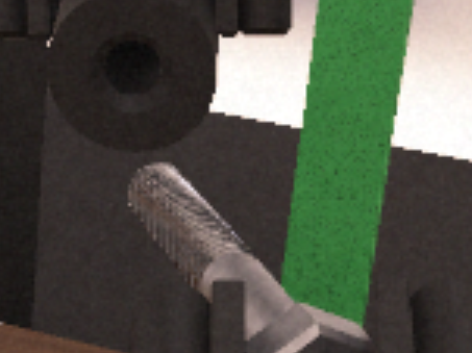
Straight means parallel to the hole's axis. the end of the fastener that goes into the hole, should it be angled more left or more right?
right

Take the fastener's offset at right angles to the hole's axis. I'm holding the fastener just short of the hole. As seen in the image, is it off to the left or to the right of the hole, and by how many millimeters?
To the right, 4 mm

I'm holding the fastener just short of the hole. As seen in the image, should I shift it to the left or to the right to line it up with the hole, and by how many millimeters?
To the left, 4 mm

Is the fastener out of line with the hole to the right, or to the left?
right

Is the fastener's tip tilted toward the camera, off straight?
No.
